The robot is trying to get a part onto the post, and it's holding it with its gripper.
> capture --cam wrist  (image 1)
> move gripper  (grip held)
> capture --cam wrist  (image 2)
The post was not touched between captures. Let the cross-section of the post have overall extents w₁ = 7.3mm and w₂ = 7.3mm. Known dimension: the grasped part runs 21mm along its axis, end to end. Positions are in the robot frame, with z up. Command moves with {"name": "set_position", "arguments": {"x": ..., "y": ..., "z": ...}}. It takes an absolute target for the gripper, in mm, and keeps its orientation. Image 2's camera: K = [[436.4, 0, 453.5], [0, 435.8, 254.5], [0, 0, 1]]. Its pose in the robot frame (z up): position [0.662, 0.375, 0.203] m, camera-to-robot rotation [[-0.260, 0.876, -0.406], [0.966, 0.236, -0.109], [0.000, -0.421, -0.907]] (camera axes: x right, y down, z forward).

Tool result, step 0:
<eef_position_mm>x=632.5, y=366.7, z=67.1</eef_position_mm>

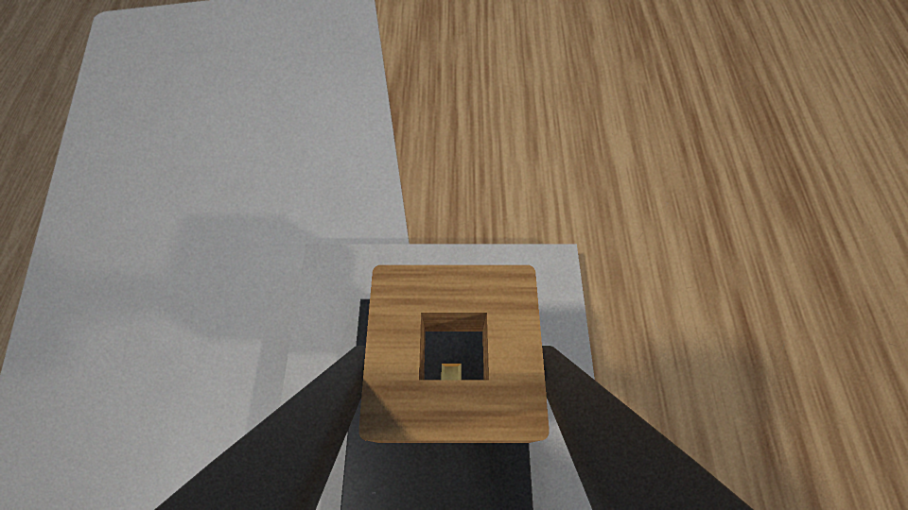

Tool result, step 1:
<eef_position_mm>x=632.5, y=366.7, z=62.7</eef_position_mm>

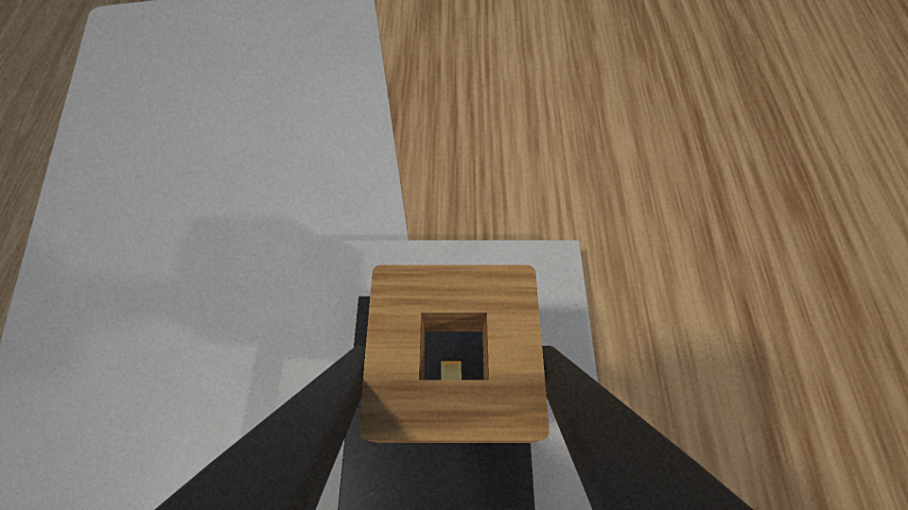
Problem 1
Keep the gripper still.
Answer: {"name": "set_position", "arguments": {"x": 632.5, "y": 366.7, "z": 62.7}}
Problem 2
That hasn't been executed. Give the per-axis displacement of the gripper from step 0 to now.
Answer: x=0.0, y=0.0, z=-4.4
